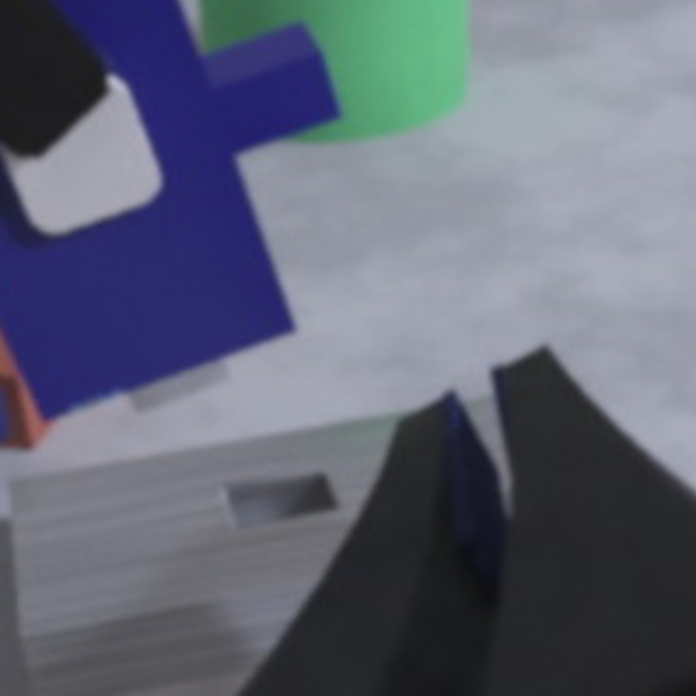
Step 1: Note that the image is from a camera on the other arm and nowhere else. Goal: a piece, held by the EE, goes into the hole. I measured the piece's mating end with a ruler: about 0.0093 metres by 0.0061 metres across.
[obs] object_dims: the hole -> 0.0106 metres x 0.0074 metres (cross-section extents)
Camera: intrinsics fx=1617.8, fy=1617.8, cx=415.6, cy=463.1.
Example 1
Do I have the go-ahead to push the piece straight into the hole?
Not yet. Tilt the piece's top 12 degrees to the right, pivoting on its tip. Shift the piece 0.82 cm to the right and 0.62 cm further from the camera. Then guide it straight in.
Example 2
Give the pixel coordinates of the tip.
(180, 381)
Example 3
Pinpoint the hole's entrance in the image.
(281, 496)
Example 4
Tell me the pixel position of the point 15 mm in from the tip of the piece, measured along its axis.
(122, 241)
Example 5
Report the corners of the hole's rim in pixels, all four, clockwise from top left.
(224, 486), (324, 468), (339, 506), (235, 525)
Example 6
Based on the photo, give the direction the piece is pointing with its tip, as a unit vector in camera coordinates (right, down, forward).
[0.25, 0.78, 0.57]
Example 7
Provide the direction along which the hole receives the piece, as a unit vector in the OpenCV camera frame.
[0.05, 0.83, 0.55]
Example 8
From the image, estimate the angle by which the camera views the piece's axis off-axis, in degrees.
61
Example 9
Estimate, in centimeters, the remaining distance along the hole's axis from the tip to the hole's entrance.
1.84 cm
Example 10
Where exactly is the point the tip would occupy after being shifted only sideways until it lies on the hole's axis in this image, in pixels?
(262, 339)
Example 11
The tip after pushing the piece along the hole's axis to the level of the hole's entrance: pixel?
(204, 541)
